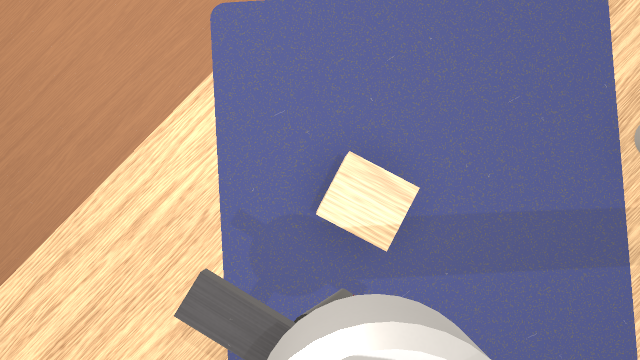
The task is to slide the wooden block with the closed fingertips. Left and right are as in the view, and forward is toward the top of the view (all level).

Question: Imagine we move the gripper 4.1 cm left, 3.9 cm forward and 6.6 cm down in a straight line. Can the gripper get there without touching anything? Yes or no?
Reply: Yes
